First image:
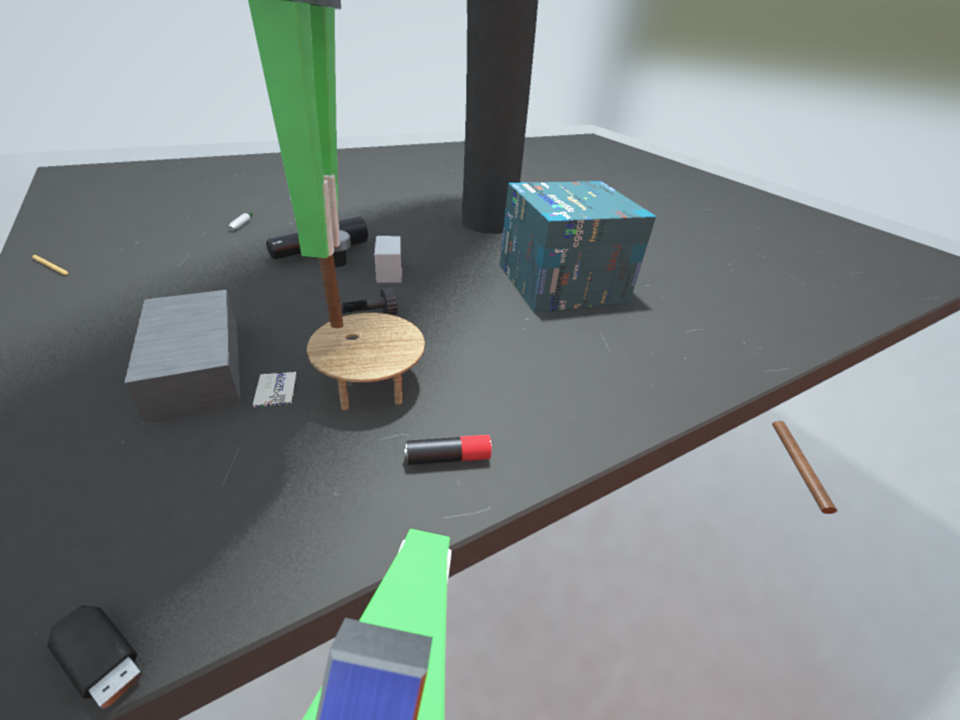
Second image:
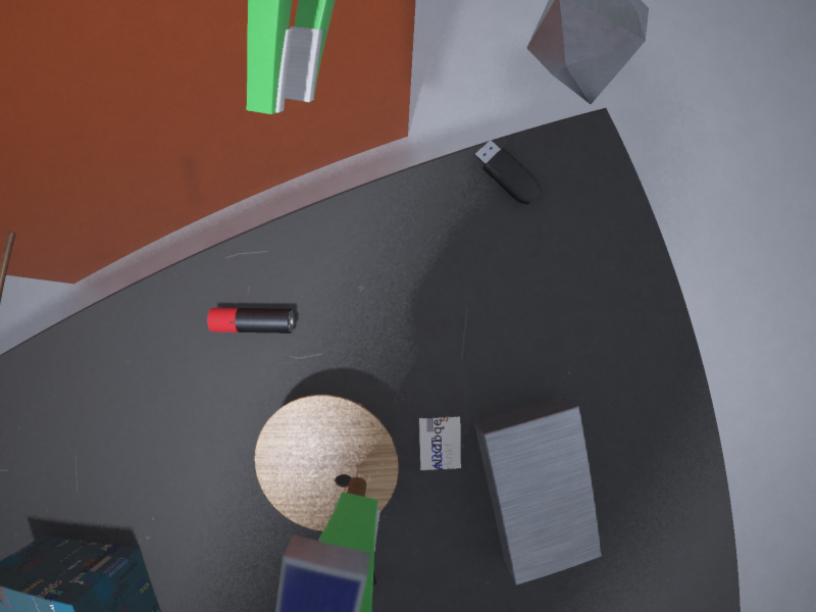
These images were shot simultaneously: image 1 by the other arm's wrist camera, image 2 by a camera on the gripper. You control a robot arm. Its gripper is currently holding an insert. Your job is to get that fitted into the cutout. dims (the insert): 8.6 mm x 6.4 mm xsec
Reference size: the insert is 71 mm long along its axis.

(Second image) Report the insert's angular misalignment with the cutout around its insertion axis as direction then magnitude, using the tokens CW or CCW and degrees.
CW 15
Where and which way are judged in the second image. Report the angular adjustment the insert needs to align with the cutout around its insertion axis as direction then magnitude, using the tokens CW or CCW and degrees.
CCW 15
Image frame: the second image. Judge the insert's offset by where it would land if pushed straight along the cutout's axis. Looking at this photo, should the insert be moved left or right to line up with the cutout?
It should be moved left.
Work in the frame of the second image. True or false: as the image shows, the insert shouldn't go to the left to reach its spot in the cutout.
False
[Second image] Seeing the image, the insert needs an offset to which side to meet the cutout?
The left
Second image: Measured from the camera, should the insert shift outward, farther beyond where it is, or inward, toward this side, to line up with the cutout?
Outward
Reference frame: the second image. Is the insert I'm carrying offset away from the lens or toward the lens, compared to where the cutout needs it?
It's offset toward the lens.
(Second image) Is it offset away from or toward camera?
Toward
